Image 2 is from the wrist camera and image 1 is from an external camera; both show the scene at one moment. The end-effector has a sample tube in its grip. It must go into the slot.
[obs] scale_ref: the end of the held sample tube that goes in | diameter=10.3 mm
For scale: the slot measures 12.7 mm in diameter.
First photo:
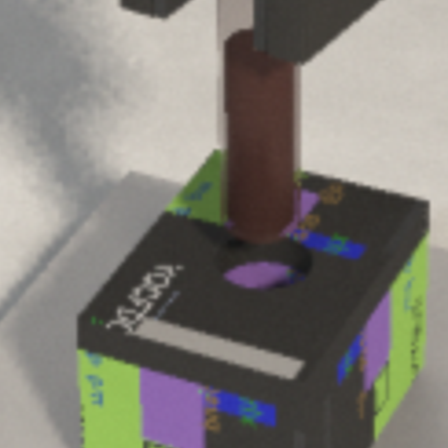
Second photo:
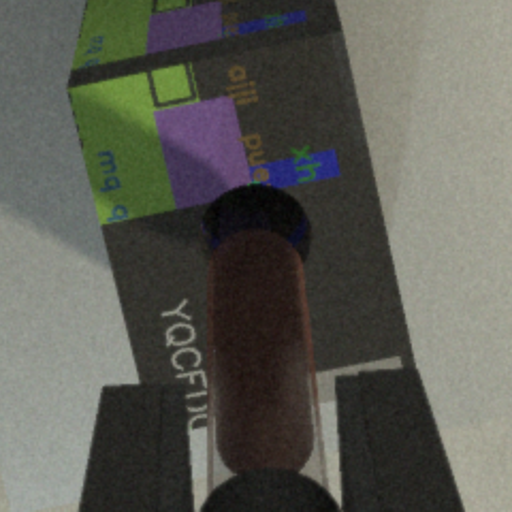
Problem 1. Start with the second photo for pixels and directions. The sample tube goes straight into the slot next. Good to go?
Yes. It's lined up and straight, so push it straight in.

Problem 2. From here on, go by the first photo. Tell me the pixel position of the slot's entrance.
(264, 260)

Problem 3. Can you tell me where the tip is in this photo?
(261, 223)

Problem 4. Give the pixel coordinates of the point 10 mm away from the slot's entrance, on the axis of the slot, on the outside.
(263, 198)

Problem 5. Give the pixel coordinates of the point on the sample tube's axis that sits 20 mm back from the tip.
(259, 94)

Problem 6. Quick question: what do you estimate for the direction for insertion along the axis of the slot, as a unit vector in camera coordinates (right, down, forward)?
[0.11, 0.86, 0.51]

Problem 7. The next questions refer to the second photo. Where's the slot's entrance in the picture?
(255, 236)

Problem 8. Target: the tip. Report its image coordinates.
(255, 269)

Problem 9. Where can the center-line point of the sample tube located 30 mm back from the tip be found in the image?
(265, 458)

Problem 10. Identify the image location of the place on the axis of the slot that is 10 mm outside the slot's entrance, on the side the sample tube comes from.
(258, 287)

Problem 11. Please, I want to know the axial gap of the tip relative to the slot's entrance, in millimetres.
6.1 mm

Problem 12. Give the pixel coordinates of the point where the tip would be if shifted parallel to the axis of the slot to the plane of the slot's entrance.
(253, 239)

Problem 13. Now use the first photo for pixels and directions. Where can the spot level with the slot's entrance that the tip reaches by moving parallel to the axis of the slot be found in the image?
(261, 260)
